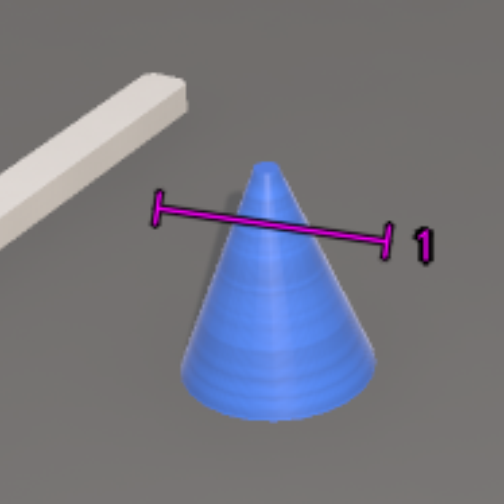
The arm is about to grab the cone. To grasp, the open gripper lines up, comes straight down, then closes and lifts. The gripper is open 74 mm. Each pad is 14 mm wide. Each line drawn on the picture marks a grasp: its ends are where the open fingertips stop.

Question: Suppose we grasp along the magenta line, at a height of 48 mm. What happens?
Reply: It's held firmly, and lifts cleanly.
